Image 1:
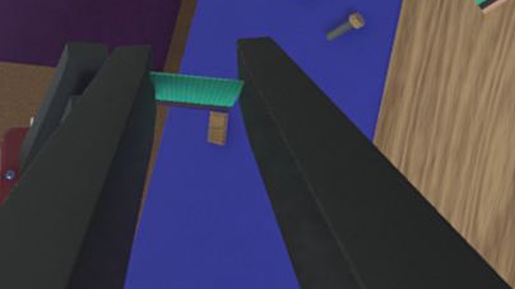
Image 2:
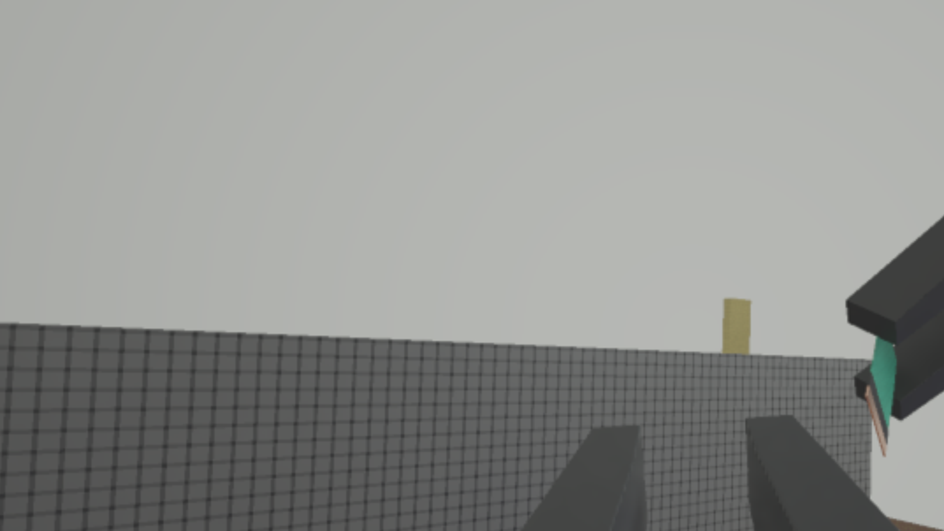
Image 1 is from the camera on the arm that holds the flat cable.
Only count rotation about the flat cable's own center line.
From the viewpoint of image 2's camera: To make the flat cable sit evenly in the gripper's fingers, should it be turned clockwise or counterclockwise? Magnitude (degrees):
Clockwise, 8.8°
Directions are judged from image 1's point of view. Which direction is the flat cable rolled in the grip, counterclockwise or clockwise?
Clockwise
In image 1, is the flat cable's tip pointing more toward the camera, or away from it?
Away
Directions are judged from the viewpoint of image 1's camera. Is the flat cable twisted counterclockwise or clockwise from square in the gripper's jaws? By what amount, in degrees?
Clockwise, 8.8°
